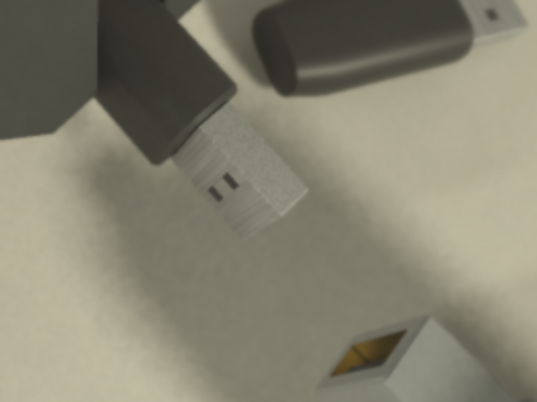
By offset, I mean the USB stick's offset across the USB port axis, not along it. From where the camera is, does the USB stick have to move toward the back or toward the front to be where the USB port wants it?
back
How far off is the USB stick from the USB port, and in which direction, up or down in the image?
3 mm up
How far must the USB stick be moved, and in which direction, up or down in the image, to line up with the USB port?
3 mm down
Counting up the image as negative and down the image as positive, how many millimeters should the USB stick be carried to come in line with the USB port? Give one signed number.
+3 mm
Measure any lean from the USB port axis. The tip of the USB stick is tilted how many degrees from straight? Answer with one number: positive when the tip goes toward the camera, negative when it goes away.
+1.5°
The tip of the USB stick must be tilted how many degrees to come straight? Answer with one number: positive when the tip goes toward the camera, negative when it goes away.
-1.5°
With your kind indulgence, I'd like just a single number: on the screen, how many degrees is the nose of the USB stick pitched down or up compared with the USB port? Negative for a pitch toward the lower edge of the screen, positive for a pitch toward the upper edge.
-3.7°
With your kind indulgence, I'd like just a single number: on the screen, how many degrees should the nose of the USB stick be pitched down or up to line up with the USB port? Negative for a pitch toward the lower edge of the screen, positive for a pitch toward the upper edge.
+3.7°
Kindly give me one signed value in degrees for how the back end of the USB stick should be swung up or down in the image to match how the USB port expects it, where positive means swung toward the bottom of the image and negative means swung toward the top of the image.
+3.7°
